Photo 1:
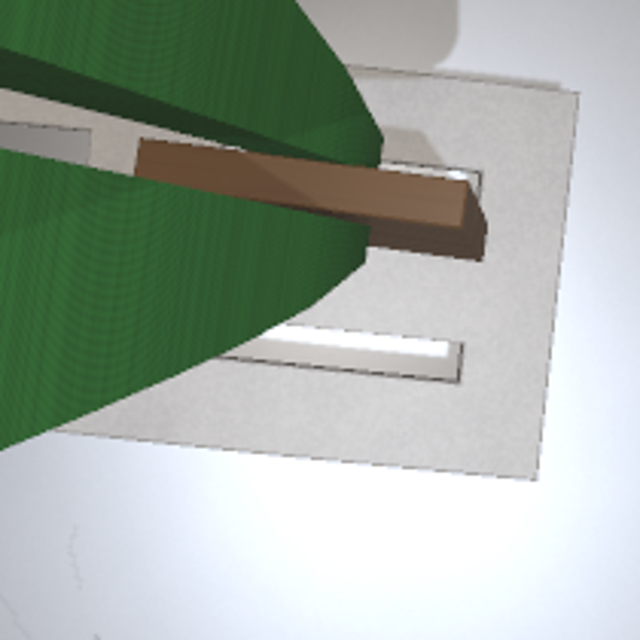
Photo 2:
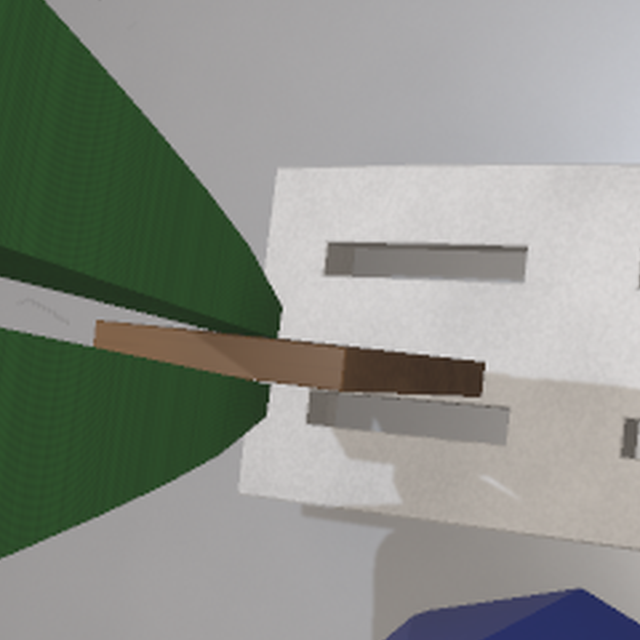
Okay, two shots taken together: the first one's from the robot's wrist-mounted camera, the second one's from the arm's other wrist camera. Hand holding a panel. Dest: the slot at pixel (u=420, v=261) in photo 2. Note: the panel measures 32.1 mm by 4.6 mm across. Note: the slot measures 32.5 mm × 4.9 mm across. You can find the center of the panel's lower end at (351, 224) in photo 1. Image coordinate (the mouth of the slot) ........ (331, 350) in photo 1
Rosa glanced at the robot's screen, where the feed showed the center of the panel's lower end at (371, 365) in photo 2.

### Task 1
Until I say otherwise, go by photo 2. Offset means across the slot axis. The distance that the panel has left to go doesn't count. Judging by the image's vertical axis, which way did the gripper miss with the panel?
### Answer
Down
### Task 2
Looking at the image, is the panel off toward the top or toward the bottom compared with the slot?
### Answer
It's off toward the bottom of the image.
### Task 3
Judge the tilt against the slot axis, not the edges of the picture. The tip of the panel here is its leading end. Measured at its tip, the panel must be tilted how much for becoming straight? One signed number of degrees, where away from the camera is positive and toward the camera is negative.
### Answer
-9°
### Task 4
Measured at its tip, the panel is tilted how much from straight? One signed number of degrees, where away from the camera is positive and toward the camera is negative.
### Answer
+9°
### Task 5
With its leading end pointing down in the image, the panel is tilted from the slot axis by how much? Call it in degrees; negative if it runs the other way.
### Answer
-3
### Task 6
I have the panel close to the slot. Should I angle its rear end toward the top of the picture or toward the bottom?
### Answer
Top
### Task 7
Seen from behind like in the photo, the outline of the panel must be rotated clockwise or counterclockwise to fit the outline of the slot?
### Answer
counterclockwise
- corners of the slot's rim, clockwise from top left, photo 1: (203, 316), (463, 343), (459, 383), (199, 356)
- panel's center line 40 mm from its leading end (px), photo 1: (297, 182)
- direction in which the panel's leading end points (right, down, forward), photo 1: [0.02, 0.04, 1.00]
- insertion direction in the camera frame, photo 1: [-0.12, -0.04, 0.99]
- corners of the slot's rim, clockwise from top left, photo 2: (326, 242), (526, 246), (522, 282), (322, 275)
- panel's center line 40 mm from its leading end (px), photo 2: (213, 353)
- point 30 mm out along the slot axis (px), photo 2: (291, 217)
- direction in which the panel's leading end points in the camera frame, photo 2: [0.40, -0.03, 0.92]
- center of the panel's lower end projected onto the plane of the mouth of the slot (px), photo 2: (402, 372)
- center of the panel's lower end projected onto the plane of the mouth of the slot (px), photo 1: (351, 225)
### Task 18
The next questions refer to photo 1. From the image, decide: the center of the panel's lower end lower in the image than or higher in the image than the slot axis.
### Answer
higher
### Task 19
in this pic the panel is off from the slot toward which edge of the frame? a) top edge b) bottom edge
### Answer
a
